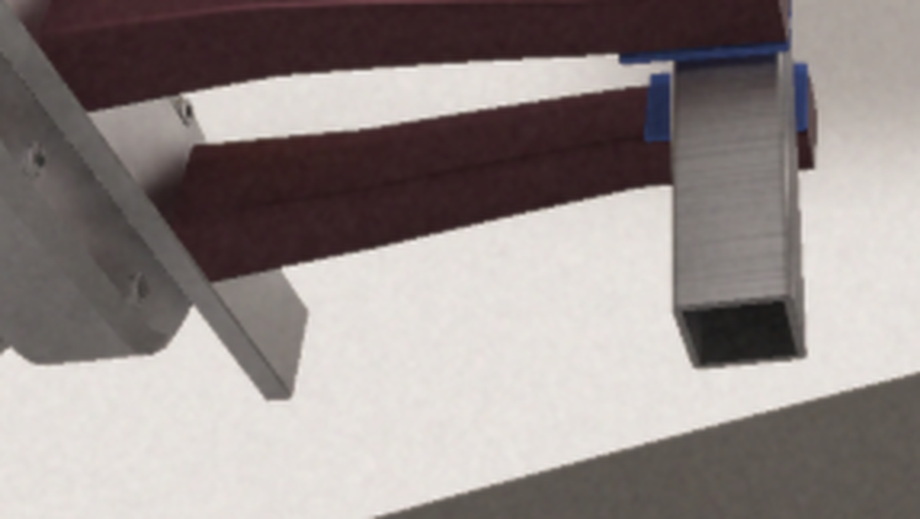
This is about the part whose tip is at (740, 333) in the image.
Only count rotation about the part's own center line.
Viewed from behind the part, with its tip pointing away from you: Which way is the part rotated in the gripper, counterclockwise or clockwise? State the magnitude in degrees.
0 degrees
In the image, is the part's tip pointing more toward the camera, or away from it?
Toward
